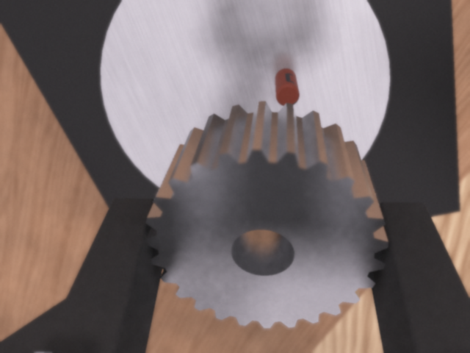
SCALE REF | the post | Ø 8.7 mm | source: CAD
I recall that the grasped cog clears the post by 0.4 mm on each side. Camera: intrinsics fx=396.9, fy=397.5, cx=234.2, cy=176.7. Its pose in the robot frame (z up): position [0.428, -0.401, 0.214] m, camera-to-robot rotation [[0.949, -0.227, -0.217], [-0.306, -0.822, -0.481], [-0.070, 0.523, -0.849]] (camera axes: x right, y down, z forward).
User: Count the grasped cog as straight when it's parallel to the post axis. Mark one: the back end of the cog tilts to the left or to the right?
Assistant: left
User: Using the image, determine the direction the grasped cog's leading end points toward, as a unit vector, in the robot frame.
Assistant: [0.05, 0.03, -1.00]
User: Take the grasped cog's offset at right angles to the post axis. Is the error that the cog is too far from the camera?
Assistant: No
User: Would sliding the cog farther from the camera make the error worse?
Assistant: No
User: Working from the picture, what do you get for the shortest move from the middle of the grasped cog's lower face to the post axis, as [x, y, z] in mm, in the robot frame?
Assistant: [4.4, -12.8, 0.0]
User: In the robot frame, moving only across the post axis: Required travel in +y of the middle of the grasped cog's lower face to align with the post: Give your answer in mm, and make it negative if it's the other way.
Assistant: -12.8
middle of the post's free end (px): (287, 96)
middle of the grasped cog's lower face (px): (266, 193)
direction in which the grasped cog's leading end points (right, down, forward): [0.10, -0.55, 0.83]
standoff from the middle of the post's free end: 80.5 mm
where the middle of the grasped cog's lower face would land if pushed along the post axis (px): (266, 66)
